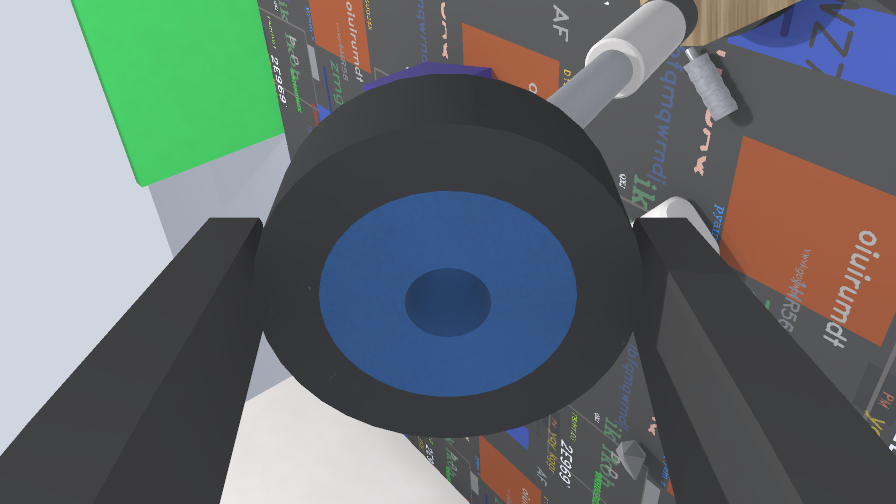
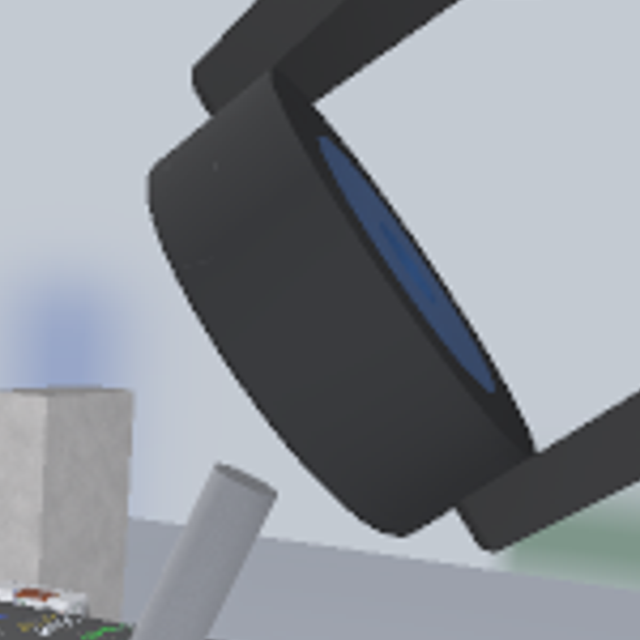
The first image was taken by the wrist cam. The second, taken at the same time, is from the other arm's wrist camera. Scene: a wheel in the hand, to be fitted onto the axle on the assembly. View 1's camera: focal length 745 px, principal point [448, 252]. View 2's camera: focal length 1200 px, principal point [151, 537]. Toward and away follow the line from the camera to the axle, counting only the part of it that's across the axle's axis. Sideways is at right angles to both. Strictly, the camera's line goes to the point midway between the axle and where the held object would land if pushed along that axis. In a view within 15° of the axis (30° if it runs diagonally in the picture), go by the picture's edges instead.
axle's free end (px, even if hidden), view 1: [505, 170]
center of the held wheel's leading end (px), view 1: [447, 235]
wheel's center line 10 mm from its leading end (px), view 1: [447, 271]
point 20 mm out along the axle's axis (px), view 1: [446, 224]
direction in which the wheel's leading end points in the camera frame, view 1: [0.00, -0.55, 0.83]
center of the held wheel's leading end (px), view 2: [284, 351]
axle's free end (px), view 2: [246, 479]
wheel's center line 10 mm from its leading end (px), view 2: [352, 303]
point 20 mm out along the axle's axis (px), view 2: [316, 336]
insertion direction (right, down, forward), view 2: [-0.41, 0.87, 0.26]
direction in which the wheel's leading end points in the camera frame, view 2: [-0.77, 0.51, 0.38]
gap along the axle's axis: 17 mm
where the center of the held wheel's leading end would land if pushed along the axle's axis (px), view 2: [224, 474]
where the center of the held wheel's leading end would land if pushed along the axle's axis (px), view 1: [496, 189]

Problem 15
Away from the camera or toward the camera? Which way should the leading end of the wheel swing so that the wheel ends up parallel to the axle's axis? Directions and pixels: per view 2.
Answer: toward

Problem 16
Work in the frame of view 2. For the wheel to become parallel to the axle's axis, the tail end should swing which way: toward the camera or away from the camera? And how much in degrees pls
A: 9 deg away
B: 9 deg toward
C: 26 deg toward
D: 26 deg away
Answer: A

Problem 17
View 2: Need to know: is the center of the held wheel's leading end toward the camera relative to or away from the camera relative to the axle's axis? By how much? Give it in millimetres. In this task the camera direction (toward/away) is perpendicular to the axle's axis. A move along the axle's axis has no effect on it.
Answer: 3 mm toward

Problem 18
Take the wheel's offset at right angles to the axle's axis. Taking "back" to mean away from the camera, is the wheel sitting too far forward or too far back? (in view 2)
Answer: too far forward

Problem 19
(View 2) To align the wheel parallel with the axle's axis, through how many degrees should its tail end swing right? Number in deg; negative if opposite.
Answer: -29

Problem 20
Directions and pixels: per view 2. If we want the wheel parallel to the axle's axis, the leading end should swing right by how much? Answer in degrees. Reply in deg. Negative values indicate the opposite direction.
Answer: 29

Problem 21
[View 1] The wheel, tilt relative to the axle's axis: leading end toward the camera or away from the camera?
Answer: away

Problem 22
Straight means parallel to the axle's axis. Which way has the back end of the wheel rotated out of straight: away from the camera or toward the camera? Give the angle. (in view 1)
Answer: Toward the camera, 20°

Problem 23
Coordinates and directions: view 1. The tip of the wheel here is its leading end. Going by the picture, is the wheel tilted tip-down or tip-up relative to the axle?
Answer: tip-up

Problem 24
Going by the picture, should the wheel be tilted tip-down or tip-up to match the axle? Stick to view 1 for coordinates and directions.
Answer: tip-down
